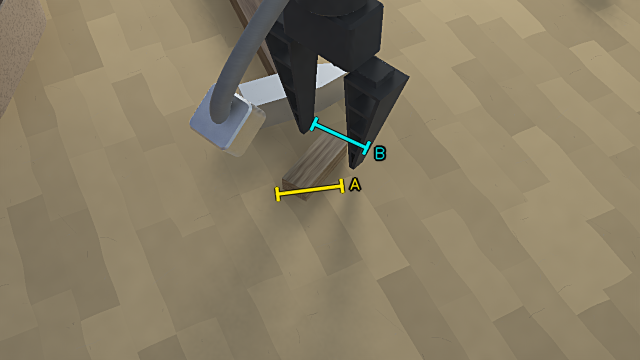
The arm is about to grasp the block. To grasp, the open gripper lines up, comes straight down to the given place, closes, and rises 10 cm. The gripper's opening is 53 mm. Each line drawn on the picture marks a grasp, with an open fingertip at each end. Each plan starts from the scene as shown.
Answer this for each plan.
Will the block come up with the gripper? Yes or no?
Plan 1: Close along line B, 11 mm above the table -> No
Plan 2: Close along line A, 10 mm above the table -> No
